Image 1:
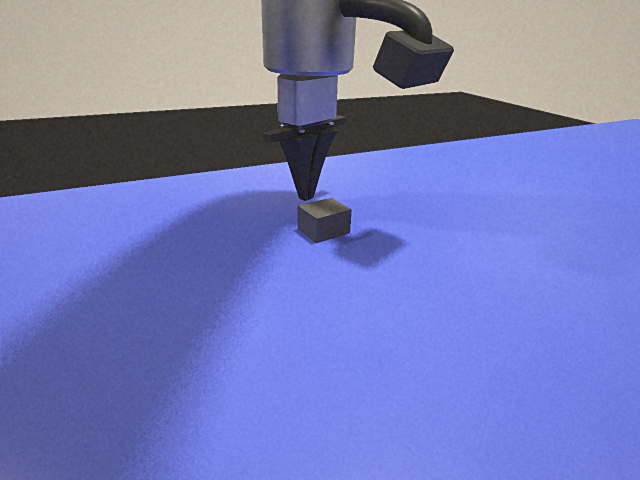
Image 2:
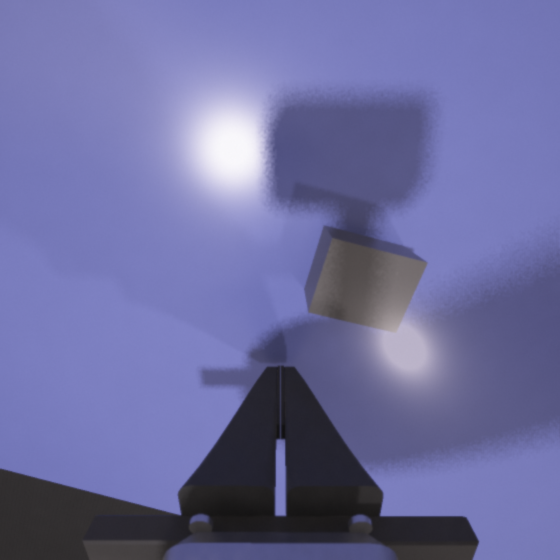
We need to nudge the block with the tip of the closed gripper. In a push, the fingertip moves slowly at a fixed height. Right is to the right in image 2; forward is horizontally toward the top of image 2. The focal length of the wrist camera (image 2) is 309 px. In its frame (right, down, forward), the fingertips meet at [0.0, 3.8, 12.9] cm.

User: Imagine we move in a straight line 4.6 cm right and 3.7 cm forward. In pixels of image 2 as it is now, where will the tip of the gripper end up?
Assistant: [402, 290]

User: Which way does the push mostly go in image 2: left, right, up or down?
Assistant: right

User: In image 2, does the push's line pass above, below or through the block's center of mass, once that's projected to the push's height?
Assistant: Below it

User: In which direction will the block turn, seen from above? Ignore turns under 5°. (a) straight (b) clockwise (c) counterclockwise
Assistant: c
